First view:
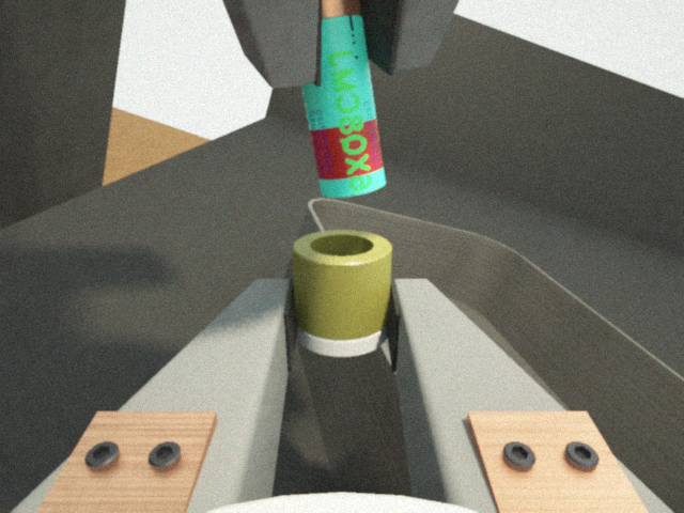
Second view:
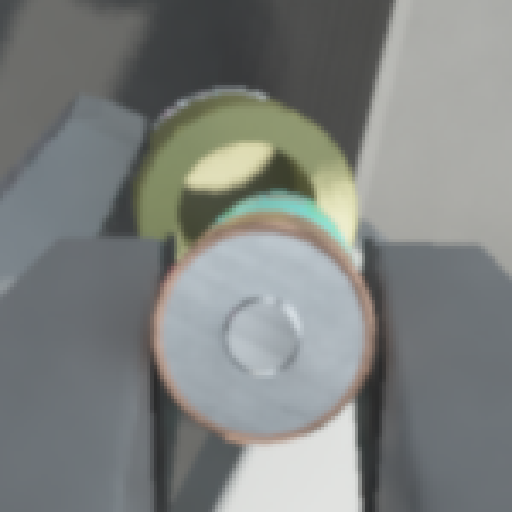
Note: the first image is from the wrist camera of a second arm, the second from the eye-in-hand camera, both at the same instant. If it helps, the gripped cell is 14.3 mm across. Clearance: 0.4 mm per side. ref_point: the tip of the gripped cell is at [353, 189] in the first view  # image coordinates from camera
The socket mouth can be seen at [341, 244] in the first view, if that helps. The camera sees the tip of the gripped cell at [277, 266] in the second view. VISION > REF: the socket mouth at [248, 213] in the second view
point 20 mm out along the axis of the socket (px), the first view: [341, 160]
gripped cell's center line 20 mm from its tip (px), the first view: [338, 95]
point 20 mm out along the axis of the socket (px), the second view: [271, 244]
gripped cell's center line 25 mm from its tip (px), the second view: [271, 292]
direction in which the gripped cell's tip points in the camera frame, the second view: [0.02, 0.00, 1.00]
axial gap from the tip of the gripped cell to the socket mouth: 13.8 mm
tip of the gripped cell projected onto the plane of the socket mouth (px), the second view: [261, 242]
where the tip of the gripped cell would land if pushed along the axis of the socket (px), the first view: [353, 248]

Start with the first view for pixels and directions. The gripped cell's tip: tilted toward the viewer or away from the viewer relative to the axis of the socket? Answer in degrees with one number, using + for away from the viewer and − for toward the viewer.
-1.2

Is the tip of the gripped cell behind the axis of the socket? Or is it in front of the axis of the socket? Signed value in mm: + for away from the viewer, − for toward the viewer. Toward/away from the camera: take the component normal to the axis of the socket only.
-2.3

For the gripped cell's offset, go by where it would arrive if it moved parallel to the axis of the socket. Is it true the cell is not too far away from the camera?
Yes

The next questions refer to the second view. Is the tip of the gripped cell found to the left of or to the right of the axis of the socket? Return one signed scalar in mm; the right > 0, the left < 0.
+1.3
